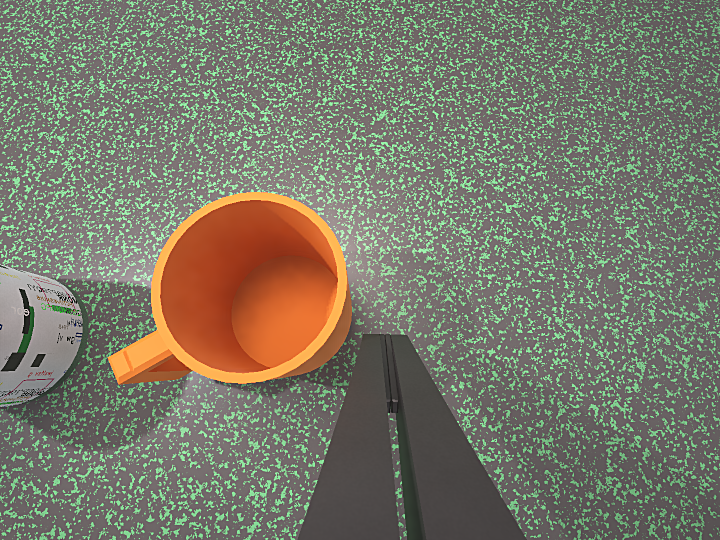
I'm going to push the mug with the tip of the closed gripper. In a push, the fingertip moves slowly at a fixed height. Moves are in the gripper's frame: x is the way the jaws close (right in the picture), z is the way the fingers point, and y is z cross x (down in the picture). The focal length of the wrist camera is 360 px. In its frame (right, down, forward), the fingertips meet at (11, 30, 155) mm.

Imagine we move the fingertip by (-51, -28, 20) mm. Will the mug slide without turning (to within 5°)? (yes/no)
no

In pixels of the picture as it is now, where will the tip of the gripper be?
(272, 259)

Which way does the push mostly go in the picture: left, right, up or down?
left

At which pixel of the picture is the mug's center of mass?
(266, 307)

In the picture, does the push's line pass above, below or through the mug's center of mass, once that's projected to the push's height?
Above it
